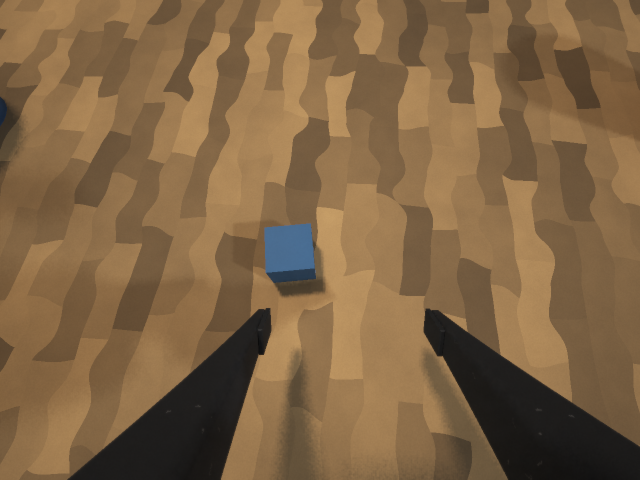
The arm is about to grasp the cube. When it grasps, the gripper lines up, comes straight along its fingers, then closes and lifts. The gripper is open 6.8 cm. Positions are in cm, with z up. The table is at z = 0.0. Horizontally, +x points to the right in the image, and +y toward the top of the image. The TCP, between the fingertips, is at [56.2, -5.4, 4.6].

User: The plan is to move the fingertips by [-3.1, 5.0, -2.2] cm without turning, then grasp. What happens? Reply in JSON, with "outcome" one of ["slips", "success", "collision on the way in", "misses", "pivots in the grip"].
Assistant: {"outcome": "success"}
